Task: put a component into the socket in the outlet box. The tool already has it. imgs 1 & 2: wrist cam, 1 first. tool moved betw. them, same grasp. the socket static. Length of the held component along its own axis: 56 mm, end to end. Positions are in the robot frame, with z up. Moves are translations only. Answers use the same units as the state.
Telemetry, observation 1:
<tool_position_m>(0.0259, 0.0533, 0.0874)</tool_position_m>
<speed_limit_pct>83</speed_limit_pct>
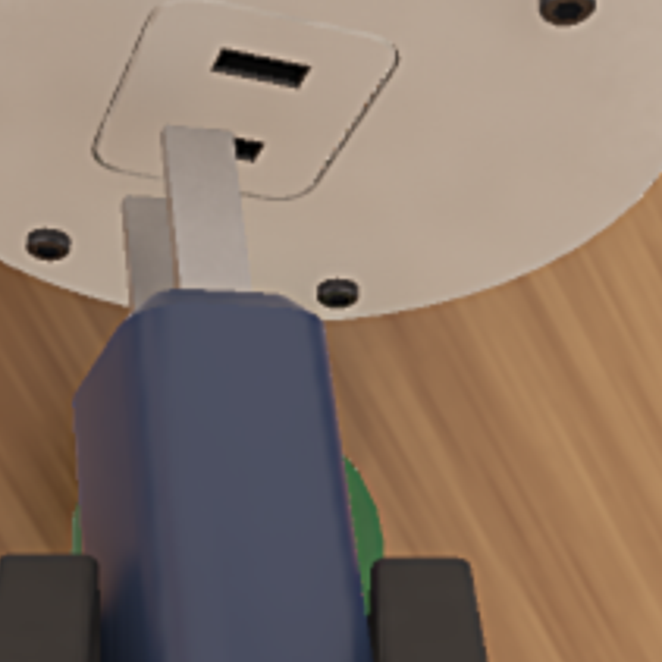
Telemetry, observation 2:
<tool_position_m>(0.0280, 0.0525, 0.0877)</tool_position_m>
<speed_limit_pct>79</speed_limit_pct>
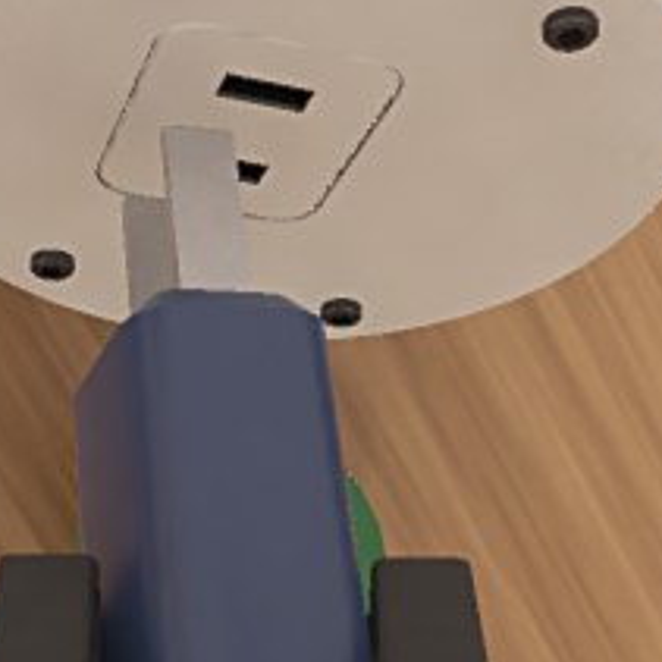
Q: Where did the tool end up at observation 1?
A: (0.0259, 0.0533, 0.0874)
